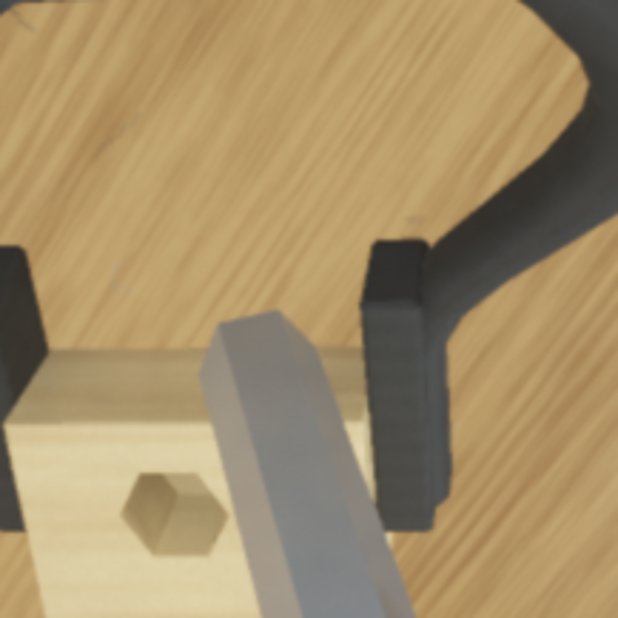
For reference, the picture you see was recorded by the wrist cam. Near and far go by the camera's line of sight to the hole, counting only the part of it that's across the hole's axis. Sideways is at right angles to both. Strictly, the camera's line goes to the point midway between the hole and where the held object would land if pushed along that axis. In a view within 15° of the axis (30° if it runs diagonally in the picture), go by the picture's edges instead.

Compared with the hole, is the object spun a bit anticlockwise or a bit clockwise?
anticlockwise

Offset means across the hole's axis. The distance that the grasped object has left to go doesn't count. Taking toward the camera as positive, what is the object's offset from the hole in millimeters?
20.7 mm

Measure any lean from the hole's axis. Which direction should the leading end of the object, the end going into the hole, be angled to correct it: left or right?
right

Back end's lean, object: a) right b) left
a

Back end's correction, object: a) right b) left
b

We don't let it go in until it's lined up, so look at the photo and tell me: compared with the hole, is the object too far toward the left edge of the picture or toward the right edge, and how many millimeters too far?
Toward the right edge, 1.5 mm
